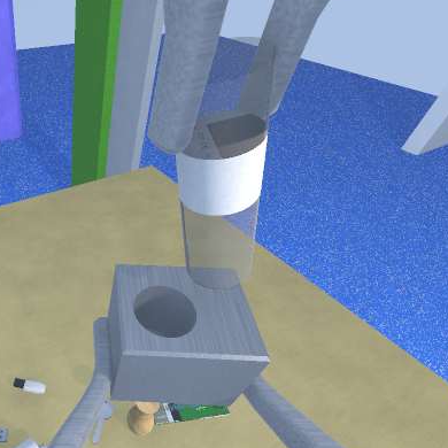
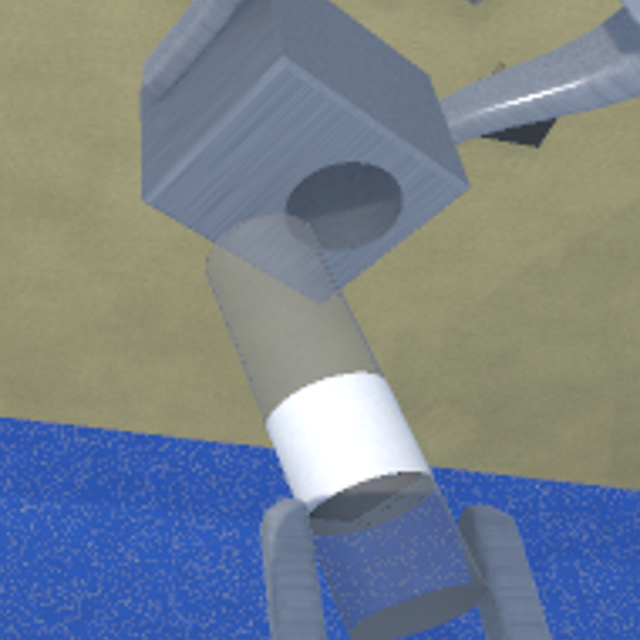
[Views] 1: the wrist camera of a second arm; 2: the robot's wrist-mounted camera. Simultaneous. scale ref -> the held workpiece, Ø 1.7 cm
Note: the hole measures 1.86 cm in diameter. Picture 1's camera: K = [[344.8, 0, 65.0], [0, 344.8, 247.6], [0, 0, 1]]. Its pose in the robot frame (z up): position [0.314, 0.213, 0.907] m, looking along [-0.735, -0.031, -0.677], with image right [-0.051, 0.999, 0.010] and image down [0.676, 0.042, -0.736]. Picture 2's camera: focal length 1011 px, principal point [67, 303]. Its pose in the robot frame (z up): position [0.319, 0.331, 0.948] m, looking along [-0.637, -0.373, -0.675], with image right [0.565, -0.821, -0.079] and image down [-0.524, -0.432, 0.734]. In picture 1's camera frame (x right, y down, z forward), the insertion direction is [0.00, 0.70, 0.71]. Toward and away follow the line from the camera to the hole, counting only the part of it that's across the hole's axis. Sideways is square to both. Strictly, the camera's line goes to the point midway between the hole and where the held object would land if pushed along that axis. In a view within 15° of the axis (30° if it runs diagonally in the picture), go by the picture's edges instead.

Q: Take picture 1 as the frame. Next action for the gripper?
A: Tilt the held workpiece's tail end 14° right and 10° farther from the camera, pivoting on its leading end. Shift the held workpiece 8.8 mm left and 12.6 mm closer to the camera. Then guide it straight in.
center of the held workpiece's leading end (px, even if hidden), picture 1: [217, 267]
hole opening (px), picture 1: [164, 310]
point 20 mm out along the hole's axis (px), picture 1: [180, 266]
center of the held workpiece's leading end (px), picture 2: [256, 247]
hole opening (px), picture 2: [343, 208]
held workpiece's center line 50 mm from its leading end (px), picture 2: [391, 553]
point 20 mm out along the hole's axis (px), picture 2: [363, 295]
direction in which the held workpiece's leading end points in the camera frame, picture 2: [-0.22, -0.78, 0.58]
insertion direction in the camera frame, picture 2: [0.04, -0.71, 0.70]
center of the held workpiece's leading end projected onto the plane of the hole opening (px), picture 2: [250, 196]
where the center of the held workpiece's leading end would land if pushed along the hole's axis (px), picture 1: [205, 293]

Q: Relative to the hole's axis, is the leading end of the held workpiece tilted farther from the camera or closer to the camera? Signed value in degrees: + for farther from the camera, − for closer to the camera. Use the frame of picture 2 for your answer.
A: -13

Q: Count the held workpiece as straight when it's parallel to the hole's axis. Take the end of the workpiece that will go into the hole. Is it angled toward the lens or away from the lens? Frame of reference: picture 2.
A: Toward the lens
